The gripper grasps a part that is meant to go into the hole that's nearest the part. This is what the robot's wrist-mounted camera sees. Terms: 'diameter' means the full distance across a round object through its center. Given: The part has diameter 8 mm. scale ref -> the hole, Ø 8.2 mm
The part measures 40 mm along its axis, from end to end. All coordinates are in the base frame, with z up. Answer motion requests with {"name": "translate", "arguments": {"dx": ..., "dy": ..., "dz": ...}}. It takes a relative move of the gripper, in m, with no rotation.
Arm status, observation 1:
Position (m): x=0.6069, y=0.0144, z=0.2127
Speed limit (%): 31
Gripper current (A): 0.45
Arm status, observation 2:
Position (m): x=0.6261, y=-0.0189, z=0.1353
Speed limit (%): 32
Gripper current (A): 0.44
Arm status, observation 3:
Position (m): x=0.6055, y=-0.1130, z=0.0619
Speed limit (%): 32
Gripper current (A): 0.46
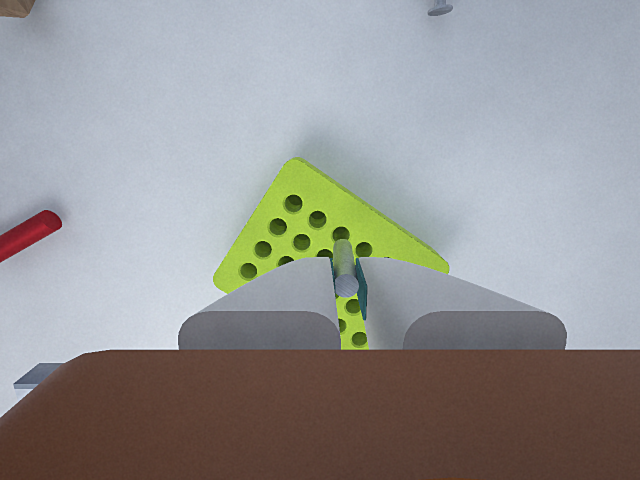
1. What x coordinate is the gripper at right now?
0.6055
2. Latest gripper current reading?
0.46 A
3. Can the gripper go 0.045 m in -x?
{"name": "translate", "arguments": {"dx": -0.0450, "dy": 0.0000, "dz": 0.0000}}
